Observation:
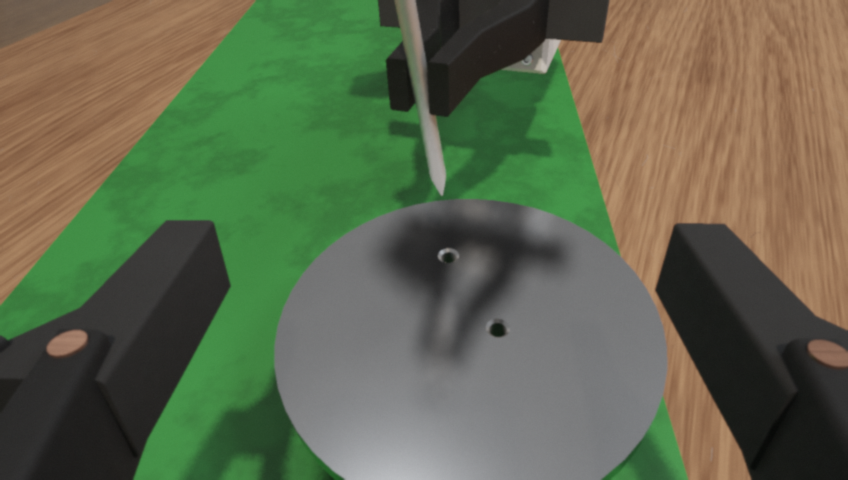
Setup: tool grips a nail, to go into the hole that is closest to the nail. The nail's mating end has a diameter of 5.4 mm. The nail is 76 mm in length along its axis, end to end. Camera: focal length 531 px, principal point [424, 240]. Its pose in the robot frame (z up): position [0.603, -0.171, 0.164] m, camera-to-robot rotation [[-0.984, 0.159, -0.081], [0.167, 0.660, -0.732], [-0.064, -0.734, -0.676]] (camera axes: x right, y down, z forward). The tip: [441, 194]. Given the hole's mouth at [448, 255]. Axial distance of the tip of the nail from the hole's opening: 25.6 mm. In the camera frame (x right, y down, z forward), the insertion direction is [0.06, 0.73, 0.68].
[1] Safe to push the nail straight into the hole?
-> Not yet. Swing the nail's top 6° right, pivoting on its tip. Shift the nail 1 mm right and 4 mm towards the camera. Then guide it straight in.
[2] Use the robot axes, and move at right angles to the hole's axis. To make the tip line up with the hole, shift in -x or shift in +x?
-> -x
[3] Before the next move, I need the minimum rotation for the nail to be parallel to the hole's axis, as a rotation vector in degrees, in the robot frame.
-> [-1, -6, 0]
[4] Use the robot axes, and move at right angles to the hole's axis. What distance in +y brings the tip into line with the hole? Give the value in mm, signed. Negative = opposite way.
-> 4
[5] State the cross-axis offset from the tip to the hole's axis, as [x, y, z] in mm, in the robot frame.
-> [-0.7, 4.1, 0.0]
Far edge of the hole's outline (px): [448, 250]
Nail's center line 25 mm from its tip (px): [429, 131]
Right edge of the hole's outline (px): [456, 255]
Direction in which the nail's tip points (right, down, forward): [0.17, 0.73, 0.67]
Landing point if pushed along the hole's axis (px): [444, 248]
